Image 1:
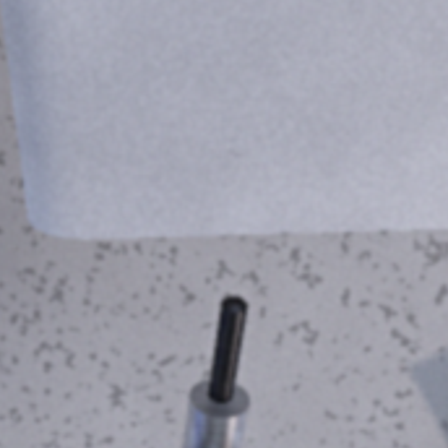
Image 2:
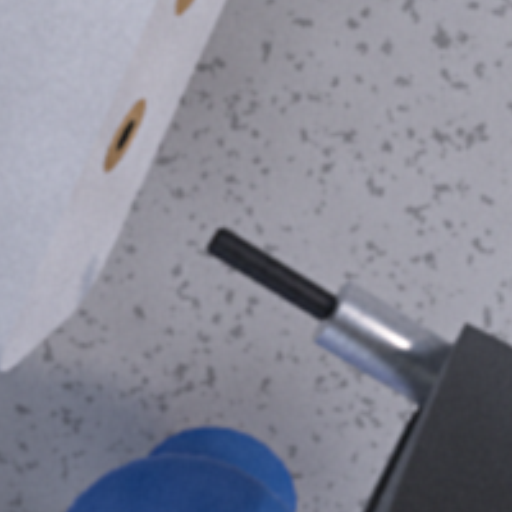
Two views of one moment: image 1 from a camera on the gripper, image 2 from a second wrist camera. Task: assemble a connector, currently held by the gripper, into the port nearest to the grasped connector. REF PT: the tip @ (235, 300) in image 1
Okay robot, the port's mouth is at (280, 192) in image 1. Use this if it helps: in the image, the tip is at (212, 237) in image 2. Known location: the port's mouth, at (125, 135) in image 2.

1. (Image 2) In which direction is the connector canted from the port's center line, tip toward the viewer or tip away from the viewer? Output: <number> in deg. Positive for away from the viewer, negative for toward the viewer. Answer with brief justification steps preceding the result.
If it were straight, the connector would be seen about 85° from end-on
It's seen about 91° from end-on
Its tail end leans 91 - 85 = 6° away from the viewer, so its tip points toward the viewer
Answer: -6
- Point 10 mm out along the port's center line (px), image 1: (278, 259)
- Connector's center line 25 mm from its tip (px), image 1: (214, 432)
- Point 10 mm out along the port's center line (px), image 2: (198, 172)
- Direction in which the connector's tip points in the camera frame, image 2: [-0.81, -0.53, -0.24]
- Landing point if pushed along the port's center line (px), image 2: (100, 181)
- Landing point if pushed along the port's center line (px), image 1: (236, 200)

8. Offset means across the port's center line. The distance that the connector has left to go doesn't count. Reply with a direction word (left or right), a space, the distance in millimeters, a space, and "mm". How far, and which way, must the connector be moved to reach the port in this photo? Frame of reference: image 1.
right 6.0 mm

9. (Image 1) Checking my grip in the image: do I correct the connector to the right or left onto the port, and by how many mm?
Right, 6.0 mm

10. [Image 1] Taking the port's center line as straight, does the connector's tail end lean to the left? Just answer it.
Yes
